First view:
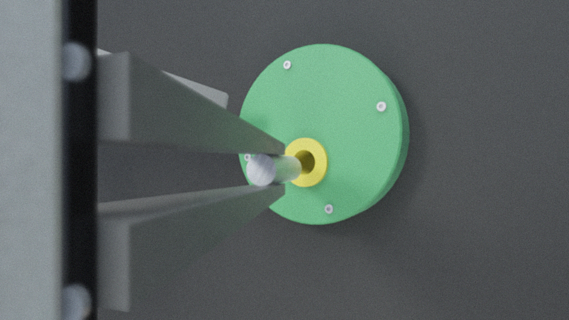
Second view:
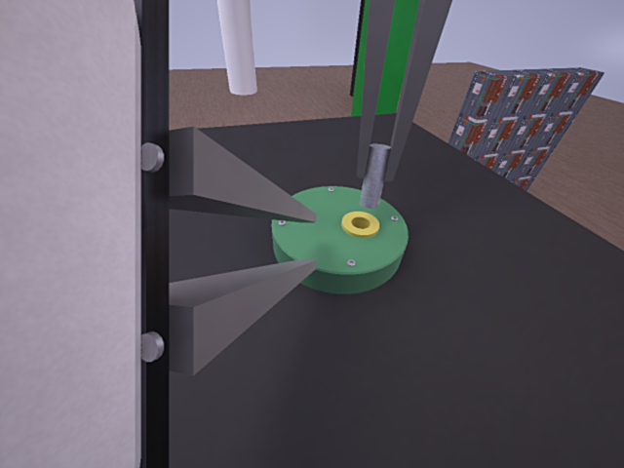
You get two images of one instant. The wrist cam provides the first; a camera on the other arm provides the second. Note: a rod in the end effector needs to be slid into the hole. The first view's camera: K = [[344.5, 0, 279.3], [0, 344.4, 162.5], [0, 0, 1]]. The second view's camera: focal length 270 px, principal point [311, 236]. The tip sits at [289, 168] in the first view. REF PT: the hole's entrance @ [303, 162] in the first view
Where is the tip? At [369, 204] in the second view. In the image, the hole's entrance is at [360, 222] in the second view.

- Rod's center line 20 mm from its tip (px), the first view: [276, 169]
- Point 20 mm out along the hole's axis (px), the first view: [286, 162]
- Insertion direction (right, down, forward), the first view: [0.50, 0.00, 0.86]
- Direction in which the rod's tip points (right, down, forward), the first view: [0.32, 0.00, 0.95]
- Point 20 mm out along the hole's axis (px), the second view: [365, 199]
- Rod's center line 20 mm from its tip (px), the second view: [374, 176]
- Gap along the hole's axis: 16.5 mm
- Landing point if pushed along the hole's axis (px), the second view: [365, 223]
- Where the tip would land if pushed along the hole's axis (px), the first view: [303, 167]

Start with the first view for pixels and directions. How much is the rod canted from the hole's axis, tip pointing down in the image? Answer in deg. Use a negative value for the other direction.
0.0

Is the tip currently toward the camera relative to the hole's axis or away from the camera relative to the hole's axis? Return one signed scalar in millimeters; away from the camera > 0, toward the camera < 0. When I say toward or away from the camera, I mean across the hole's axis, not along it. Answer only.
0.2

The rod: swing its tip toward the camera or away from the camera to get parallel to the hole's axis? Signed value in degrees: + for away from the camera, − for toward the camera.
-11.4

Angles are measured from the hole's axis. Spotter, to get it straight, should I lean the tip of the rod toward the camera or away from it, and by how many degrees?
Toward the camera, 11.4°

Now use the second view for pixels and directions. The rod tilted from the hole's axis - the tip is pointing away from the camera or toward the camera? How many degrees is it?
Toward, 11.4°
